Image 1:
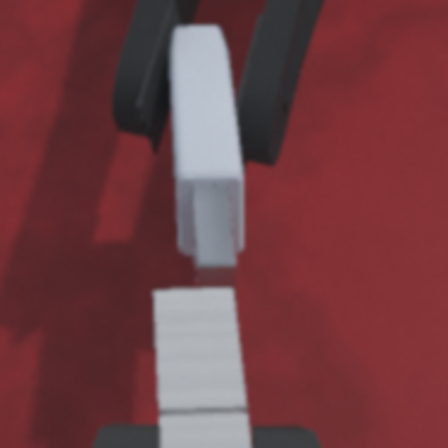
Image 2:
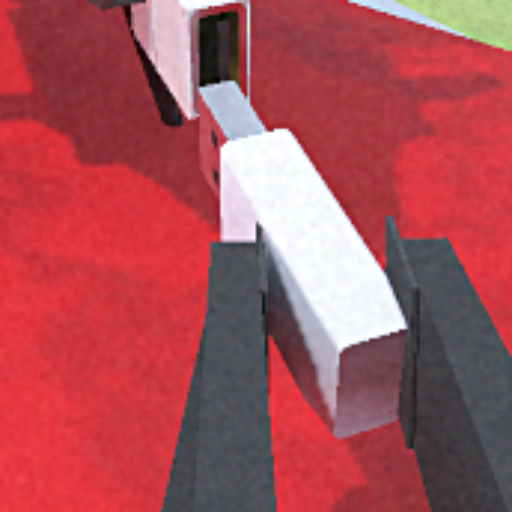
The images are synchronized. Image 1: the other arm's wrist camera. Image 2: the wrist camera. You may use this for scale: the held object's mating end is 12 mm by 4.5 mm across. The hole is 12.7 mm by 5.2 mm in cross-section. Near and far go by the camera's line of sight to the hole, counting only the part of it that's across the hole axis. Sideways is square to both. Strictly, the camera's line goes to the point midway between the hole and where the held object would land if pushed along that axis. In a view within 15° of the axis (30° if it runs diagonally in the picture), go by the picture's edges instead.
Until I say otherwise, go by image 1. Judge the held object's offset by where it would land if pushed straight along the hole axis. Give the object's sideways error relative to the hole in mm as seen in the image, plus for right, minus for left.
+3 mm
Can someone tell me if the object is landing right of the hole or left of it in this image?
It's landing right of it.
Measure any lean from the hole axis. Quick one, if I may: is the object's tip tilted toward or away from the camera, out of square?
Toward
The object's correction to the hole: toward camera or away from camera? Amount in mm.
Toward camera, 4 mm.
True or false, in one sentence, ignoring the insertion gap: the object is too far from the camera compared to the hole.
True, it is too far from the camera.
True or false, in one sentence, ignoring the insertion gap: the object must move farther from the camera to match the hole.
False, it must not move farther from the camera.
